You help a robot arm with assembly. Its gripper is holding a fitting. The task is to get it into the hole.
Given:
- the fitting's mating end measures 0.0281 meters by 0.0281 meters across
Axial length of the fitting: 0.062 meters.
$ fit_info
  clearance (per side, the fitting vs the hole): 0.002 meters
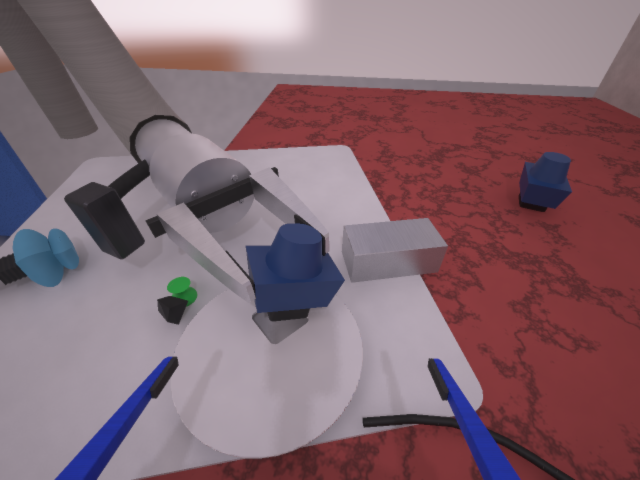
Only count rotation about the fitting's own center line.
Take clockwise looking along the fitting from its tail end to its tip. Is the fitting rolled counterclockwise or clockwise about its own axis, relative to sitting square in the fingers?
Clockwise
